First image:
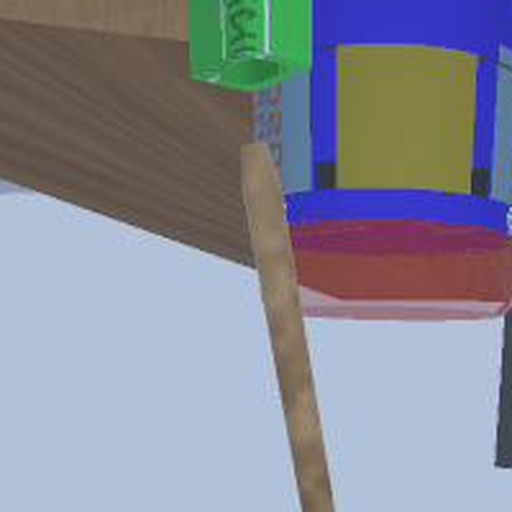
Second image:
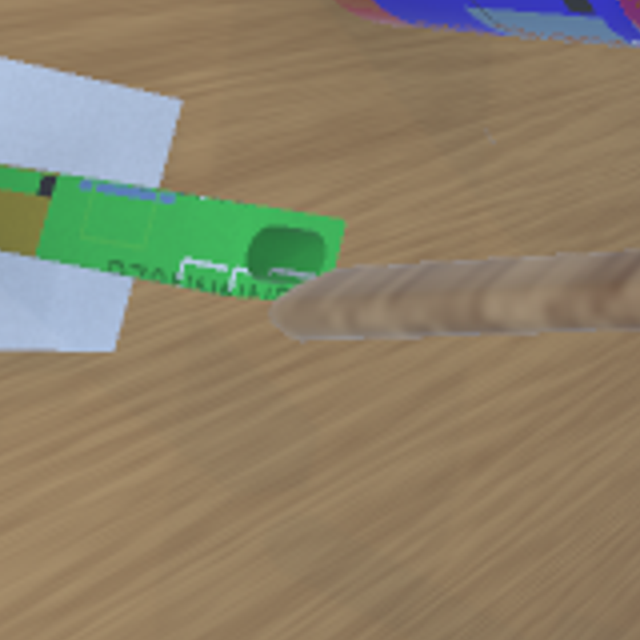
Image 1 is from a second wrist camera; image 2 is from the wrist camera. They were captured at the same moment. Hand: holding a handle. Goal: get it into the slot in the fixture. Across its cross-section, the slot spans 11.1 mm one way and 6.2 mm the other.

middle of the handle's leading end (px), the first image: (254, 146)
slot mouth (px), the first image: (250, 72)
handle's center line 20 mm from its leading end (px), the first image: (285, 324)
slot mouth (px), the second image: (287, 255)
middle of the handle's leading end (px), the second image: (290, 305)
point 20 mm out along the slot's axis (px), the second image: (431, 281)
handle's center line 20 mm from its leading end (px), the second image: (449, 297)
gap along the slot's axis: 9.7 mm
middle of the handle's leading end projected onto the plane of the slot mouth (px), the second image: (220, 291)
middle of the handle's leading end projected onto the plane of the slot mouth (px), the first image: (251, 48)

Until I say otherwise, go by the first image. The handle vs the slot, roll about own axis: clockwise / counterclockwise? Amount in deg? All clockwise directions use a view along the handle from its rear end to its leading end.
34° counterclockwise

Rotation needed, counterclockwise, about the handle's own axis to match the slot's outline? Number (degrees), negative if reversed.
-34

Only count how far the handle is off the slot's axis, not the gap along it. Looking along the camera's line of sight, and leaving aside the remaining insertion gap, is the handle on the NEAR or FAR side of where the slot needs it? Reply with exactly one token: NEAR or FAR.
NEAR

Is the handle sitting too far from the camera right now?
No

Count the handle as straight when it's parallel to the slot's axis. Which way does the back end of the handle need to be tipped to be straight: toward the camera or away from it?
The back end needs to be tipped toward the camera.

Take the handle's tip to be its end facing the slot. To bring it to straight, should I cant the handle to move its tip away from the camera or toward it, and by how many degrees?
Tip away from the camera, 4°

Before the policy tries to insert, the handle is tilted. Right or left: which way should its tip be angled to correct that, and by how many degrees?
Right, 10 degrees

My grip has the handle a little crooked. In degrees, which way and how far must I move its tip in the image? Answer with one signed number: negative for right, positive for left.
-10°

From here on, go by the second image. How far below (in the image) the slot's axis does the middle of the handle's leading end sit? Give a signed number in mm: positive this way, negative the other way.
4.9

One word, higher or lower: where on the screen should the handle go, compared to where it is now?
higher
